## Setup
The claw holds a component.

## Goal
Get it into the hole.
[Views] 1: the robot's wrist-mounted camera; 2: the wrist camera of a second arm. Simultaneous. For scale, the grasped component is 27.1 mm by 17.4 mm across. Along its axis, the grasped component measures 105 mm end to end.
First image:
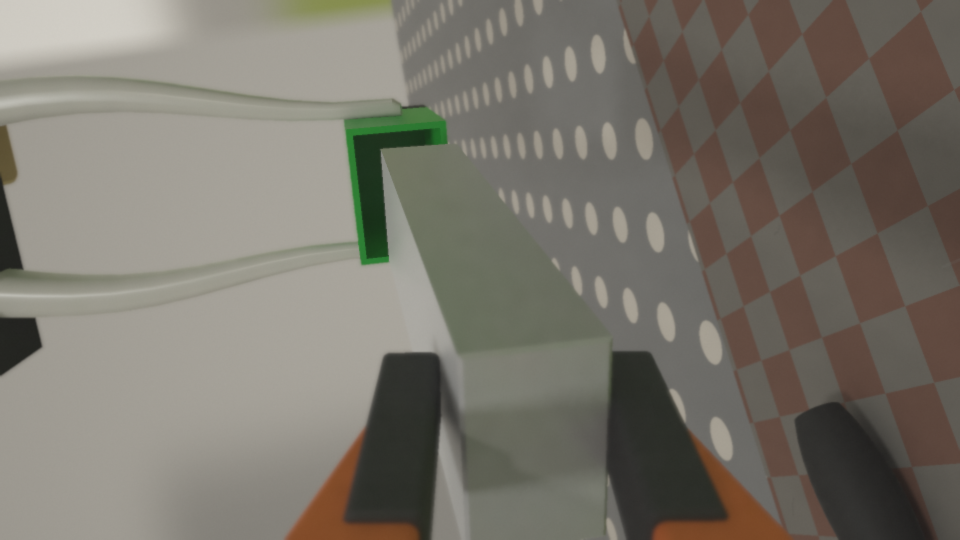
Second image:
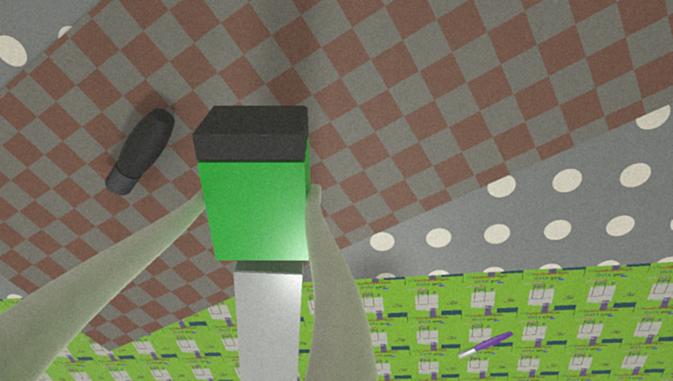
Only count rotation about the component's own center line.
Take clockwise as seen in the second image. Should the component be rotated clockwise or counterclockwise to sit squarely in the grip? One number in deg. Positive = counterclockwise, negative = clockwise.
2

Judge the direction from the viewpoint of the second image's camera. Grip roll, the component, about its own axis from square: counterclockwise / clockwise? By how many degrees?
2 degrees clockwise
